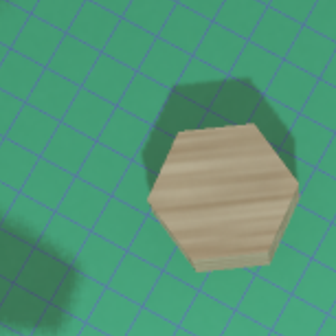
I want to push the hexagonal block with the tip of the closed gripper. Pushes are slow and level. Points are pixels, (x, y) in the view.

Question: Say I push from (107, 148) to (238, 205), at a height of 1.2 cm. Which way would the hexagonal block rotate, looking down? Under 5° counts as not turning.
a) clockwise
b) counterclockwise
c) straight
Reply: c
